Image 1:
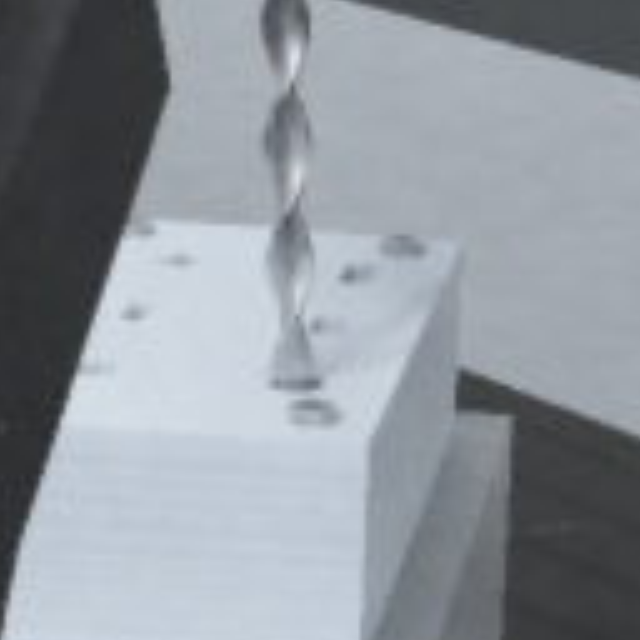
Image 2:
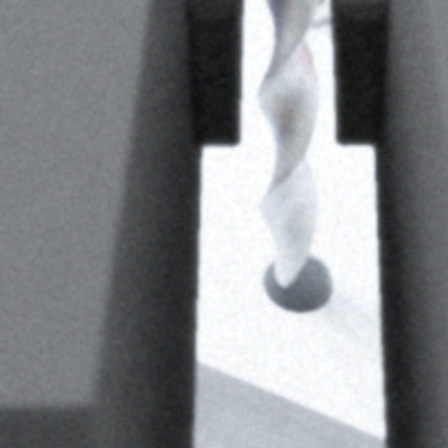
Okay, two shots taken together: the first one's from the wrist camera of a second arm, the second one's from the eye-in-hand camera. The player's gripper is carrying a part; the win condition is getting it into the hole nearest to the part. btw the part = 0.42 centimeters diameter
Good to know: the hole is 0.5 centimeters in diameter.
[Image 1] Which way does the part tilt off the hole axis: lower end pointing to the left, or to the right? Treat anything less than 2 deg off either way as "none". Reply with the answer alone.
right
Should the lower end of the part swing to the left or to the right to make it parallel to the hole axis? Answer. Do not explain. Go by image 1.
left
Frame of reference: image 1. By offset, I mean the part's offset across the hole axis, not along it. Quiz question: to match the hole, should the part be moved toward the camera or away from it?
Away from it
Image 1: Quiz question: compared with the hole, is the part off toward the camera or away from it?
Toward it
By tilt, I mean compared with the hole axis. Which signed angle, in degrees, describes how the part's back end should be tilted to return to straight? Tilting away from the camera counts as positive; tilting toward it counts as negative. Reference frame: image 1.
+2°
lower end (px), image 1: [292, 371]
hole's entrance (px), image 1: [296, 382]
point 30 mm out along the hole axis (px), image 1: [308, 50]
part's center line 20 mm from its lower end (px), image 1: [287, 152]
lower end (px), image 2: [288, 262]
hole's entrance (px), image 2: [299, 281]
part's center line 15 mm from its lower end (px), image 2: [288, 110]
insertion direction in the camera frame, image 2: [-0.02, 0.78, 0.63]
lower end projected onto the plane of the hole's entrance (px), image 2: [288, 273]
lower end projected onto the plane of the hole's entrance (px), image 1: [291, 385]
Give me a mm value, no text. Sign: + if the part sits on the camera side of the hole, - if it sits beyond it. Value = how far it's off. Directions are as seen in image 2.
-0.6
